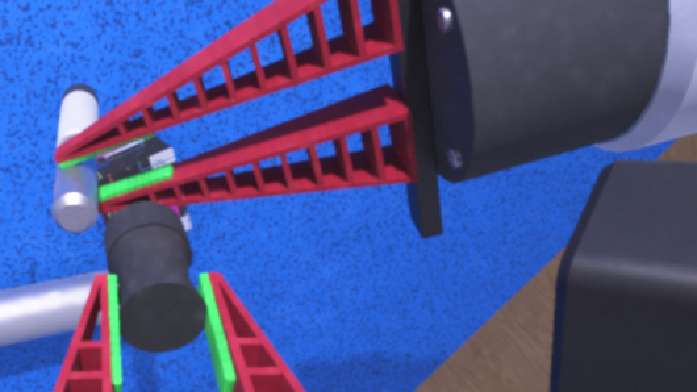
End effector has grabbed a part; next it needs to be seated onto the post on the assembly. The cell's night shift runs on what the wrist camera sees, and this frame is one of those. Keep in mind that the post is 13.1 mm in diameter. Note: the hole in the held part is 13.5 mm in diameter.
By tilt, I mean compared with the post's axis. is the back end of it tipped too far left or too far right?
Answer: right

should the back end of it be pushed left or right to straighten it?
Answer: left

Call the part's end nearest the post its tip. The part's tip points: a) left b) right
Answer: a

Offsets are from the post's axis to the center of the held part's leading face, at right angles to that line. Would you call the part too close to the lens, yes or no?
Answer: Yes

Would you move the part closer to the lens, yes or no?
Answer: No

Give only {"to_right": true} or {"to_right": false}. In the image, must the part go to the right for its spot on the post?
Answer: {"to_right": false}

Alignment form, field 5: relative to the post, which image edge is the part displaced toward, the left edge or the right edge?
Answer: Right edge
